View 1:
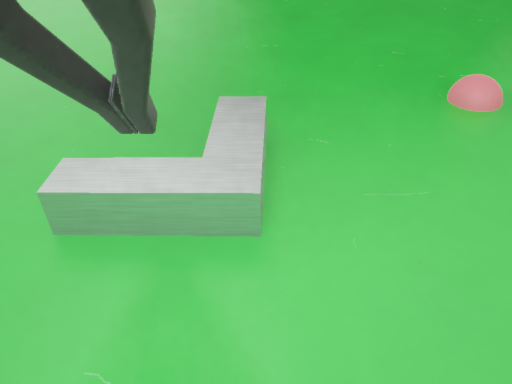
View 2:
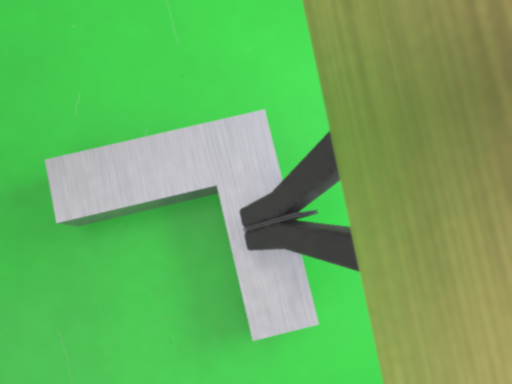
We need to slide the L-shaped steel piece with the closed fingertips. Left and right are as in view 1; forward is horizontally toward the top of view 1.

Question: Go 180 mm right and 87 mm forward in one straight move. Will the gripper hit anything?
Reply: No
